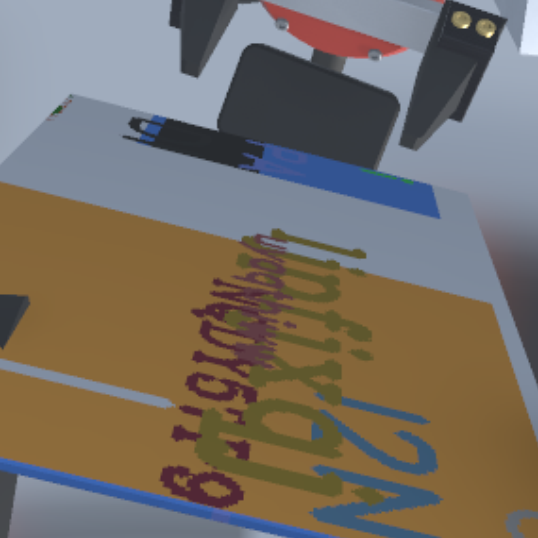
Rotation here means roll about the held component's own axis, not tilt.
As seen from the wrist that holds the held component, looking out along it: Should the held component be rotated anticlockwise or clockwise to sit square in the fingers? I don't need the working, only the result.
anticlockwise
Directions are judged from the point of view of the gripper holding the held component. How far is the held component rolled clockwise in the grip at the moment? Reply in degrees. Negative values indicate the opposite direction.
12
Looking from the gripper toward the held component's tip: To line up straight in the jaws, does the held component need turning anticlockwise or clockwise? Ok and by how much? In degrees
12° anticlockwise
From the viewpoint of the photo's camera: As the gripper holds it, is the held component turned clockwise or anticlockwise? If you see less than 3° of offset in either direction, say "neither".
clockwise
